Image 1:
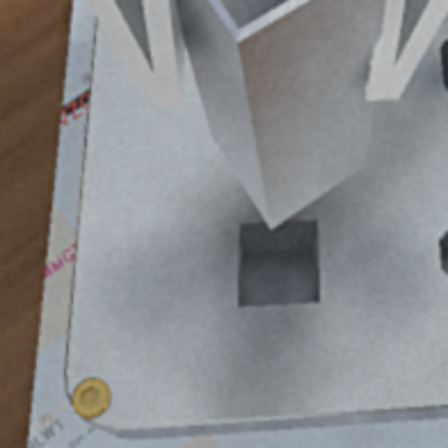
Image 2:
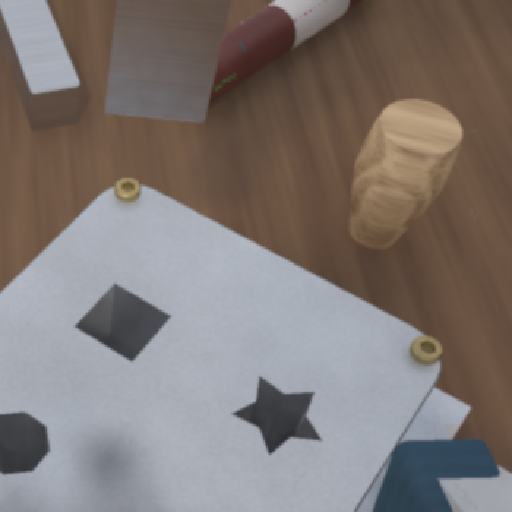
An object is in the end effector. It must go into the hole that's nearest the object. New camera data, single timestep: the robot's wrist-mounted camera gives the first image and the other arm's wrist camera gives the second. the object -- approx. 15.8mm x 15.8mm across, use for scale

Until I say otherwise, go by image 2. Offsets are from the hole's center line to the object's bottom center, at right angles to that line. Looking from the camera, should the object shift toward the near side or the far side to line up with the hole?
Far side
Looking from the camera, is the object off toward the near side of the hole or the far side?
Near side
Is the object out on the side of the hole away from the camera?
No
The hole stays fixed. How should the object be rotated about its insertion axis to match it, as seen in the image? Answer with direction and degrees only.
clockwise 32 degrees
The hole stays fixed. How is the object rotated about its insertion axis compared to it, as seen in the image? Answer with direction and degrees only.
counterclockwise 32 degrees
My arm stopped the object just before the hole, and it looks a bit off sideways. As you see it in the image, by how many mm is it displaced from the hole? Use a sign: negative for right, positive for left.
-0.8 mm
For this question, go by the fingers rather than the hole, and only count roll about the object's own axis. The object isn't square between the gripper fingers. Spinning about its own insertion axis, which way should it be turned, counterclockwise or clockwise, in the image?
clockwise
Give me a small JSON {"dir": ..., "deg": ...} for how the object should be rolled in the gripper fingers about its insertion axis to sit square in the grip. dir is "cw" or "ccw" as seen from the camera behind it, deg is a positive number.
{"dir": "cw", "deg": 32}
